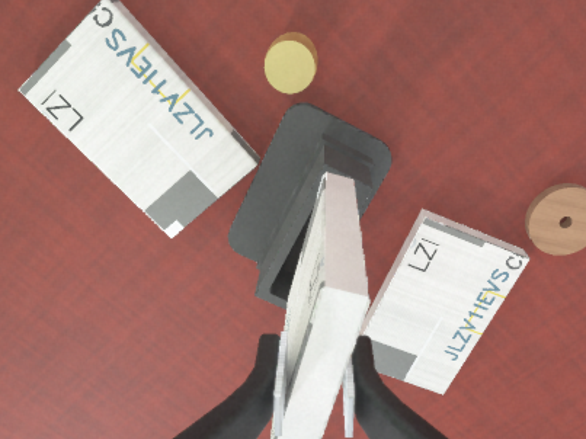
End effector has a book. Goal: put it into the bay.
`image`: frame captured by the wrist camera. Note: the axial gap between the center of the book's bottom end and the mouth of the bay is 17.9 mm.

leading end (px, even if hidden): (319, 244)
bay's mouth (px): (310, 244)
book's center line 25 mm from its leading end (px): (318, 268)
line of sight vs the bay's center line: 24°
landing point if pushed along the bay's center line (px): (319, 228)

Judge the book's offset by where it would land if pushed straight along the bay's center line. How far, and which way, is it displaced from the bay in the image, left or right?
4.0 mm right

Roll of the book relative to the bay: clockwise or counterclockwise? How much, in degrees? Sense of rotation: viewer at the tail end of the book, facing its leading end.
12° counterclockwise

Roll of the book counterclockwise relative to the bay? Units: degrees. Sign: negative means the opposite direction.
12

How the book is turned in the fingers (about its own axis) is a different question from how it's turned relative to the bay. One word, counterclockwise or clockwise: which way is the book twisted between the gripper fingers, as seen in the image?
clockwise

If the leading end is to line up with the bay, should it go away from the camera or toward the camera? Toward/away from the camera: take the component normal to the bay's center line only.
away

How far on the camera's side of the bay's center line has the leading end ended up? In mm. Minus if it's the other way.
8.5
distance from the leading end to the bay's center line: 9.4 mm
